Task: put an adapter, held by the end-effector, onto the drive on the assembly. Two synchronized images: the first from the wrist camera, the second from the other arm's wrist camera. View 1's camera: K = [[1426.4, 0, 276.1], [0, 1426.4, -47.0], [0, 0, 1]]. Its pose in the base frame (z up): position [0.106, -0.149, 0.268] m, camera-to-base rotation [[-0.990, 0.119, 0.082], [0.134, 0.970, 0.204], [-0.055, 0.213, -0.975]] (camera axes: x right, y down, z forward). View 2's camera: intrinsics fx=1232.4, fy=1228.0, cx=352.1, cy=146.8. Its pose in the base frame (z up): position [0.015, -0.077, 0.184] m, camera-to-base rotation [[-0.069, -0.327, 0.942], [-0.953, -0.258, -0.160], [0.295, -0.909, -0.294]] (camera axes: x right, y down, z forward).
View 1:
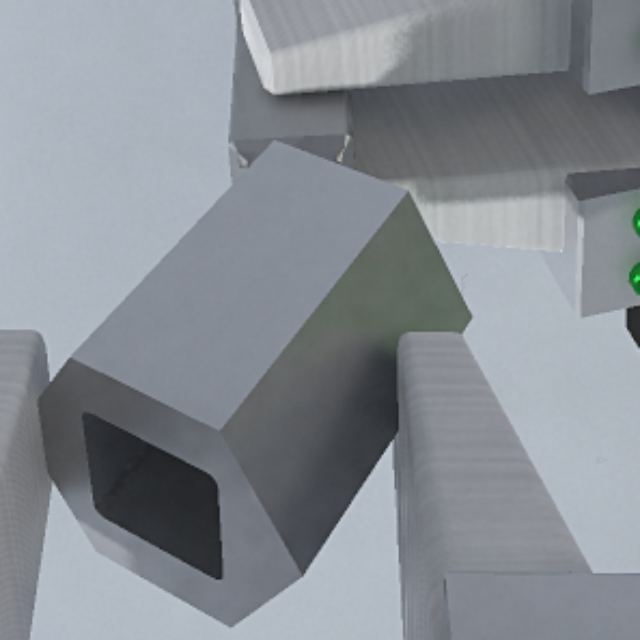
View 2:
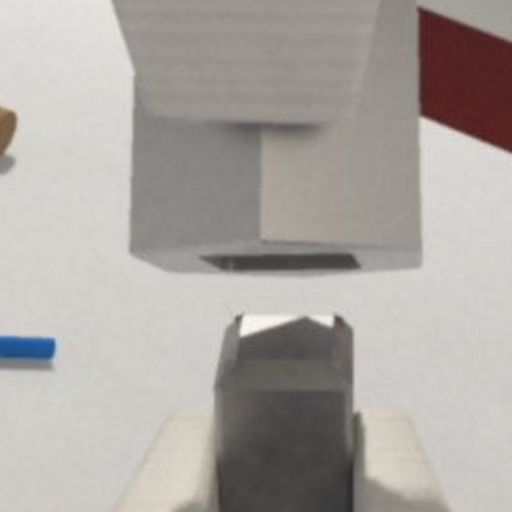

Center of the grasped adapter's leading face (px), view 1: (340, 260)
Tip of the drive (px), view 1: (293, 199)
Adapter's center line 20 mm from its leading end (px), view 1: (226, 403)
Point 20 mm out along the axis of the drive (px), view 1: (293, 341)
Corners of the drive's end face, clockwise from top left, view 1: (238, 160), (342, 155), (347, 236), (247, 241)
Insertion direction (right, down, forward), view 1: [0.01, -0.49, 0.87]
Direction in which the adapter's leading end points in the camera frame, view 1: [0.52, -0.46, 0.72]
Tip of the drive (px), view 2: (286, 337)
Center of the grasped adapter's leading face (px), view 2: (283, 262)
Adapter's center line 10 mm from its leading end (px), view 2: (284, 152)
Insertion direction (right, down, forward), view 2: [0.00, 0.94, 0.33]
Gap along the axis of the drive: 9.8 mm
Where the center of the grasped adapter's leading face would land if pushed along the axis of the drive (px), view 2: (285, 360)
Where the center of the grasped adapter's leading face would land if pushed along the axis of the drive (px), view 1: (338, 195)

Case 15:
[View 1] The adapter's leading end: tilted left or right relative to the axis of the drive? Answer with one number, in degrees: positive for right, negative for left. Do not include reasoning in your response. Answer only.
+30.7

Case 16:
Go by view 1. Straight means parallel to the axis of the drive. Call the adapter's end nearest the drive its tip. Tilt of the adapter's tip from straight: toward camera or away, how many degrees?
Toward, 2.2°

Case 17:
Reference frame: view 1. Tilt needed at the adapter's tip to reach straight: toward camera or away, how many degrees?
Away, 2.2°

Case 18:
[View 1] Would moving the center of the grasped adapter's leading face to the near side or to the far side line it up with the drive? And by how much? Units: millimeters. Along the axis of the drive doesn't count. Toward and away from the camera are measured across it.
0.4 mm to the far side

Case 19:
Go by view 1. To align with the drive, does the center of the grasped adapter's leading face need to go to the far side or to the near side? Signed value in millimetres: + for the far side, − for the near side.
+0.4

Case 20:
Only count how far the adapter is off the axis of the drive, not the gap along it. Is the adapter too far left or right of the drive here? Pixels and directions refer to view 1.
right

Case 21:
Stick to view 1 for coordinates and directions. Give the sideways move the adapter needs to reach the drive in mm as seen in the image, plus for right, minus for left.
-4.5 mm

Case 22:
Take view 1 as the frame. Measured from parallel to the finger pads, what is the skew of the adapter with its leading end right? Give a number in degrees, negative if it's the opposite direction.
+30.7

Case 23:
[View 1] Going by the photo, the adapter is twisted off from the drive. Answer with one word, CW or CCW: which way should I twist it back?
CCW

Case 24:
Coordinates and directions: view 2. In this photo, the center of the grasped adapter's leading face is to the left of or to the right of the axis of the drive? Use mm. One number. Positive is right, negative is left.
-0.1
